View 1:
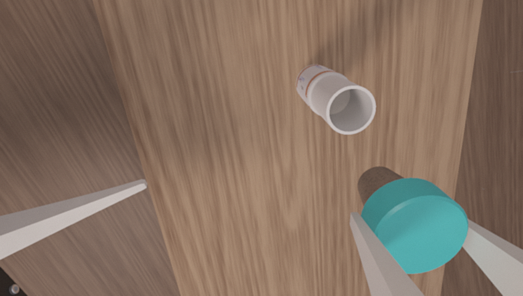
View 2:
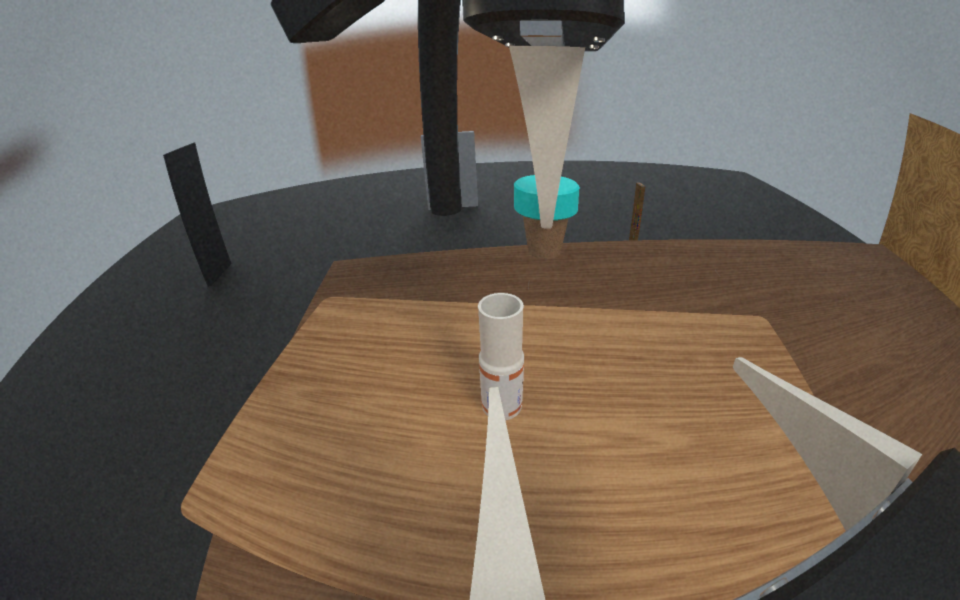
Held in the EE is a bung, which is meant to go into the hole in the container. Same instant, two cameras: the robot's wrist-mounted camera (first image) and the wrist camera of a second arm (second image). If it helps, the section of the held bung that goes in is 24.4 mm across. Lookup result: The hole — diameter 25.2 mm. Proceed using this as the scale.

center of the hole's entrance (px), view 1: [351, 110]
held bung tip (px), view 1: [376, 183]
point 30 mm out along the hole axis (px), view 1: [372, 126]
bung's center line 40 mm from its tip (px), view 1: [420, 237]
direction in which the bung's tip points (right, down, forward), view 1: [-0.03, -0.37, 0.93]
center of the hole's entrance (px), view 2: [500, 305]
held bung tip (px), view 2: [544, 251]
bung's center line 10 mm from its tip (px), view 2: [545, 235]
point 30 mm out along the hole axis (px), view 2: [499, 263]
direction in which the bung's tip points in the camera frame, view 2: [0.05, 0.81, 0.58]
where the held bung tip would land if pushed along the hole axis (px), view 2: [541, 308]
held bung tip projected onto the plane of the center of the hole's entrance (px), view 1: [349, 152]
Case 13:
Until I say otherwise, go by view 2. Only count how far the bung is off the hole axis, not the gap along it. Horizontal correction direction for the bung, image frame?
left
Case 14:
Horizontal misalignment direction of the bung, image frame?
right
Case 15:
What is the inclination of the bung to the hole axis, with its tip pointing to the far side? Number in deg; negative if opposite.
1.1
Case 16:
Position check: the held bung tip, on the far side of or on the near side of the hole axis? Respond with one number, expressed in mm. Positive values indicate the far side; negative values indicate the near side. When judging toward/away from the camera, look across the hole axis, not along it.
-2.3
